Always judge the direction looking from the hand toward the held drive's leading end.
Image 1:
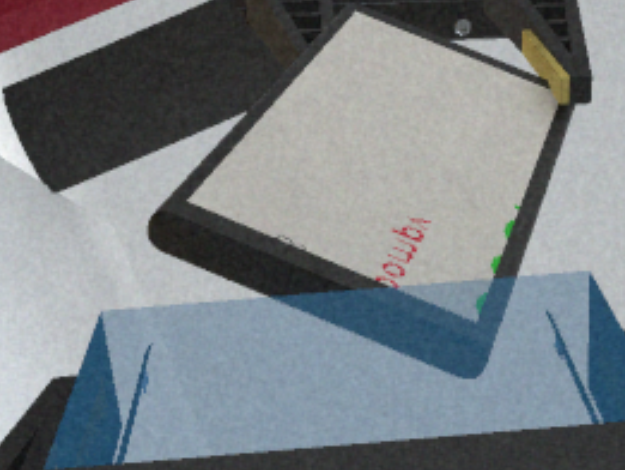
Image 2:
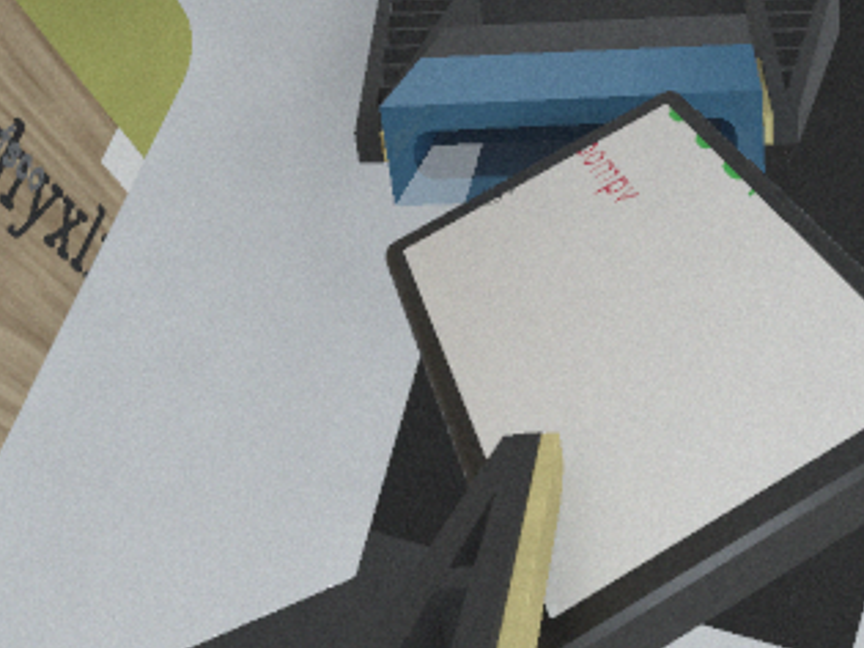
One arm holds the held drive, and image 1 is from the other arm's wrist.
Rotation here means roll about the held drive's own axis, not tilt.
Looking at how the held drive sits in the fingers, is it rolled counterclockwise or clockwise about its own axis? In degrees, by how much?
18° counterclockwise

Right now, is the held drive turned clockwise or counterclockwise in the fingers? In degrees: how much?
18° counterclockwise
